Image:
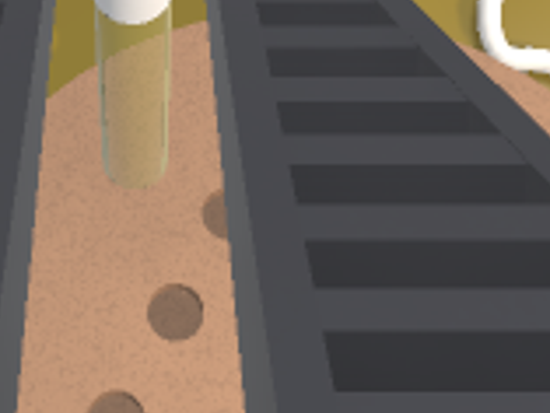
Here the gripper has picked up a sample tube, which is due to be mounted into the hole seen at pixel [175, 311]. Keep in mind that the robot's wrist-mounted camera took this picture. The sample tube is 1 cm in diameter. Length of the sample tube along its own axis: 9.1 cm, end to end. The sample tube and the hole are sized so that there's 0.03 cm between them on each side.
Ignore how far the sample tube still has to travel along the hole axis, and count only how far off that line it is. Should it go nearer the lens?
Yes
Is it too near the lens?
No
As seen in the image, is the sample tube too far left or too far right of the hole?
Too far left
